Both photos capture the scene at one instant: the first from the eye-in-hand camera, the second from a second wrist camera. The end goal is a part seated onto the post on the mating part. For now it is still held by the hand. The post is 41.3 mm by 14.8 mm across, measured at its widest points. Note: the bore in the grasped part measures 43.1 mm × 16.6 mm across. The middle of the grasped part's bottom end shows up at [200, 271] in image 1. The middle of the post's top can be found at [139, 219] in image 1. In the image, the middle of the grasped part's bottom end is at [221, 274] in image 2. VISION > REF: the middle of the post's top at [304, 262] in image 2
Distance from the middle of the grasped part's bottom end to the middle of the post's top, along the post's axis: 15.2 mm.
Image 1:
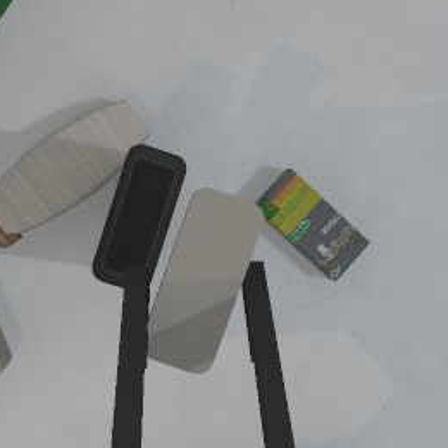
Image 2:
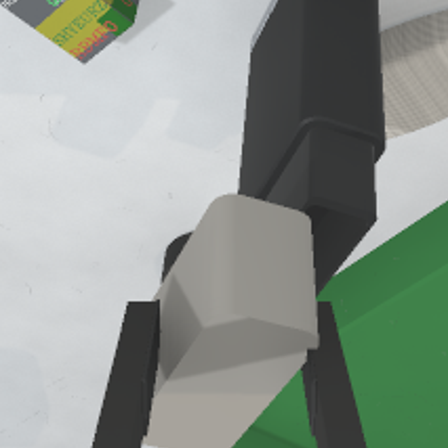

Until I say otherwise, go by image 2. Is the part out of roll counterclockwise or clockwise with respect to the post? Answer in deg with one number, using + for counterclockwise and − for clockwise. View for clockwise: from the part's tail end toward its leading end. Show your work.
Across its leading end, its midline runs from [174, 262] to [267, 285]
Matched to the post, that would run from [173, 263] to [267, 285]
So it's rolled about 2° clockwise
So: -2
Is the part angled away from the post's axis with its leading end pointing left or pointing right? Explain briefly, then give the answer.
Leading end at [221, 274]
20 mm back along its center line: [219, 367]
If it were straight, that would be at [211, 368]
The difference has a component of 7.4 px right
At about 5.78 px/mm, that's 7.4 / 5.78 = 1.3 mm
Its tail end leans asin(1.3 / 20) = 4° that way, so its leading end points left
So: Left
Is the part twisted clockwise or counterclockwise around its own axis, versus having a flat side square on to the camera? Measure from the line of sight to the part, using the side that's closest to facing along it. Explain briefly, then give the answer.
Across its leading end, its midline runs from [174, 262] to [267, 285]
Square to the camera, that would run from [171, 273] to [271, 275]
So it's rolled about 21° clockwise
So: Clockwise
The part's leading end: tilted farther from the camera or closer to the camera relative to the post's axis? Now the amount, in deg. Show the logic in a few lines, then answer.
Leading end at [221, 274]
20 mm back along its center line: [219, 367]
If it were straight, that would be at [211, 368]
The difference has a component of 0.9 px closer to the camera
At about 3.01 px/mm, that's 0.9 / 3.01 = 0.3 mm
Its tail end leans asin(0.3 / 20) = 1° that way, so its leading end points farther from the camera
So: 1 deg farther
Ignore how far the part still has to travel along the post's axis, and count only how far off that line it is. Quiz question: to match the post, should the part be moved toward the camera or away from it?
Away from it
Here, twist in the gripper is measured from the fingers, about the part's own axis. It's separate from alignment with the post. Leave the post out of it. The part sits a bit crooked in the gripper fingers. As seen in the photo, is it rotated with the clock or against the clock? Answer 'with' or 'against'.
with
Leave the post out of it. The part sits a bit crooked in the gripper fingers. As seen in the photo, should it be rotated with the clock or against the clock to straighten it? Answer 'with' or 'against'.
against
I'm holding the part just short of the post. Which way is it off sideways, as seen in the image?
Left.
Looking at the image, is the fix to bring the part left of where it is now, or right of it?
The fix is to bring it right.
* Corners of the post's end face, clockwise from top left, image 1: [136, 145], [184, 161], [142, 293], [94, 278]
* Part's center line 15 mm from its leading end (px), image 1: [201, 277]
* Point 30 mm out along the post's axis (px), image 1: [140, 221]
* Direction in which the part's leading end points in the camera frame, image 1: [-0.08, -0.09, 0.99]
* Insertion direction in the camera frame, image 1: [-0.14, -0.07, 0.99]
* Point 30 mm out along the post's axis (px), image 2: [300, 391]
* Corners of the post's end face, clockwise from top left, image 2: [311, 194], [381, 215], [297, 320], [236, 303]
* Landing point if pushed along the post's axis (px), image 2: [227, 212]
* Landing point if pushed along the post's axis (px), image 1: [196, 267]
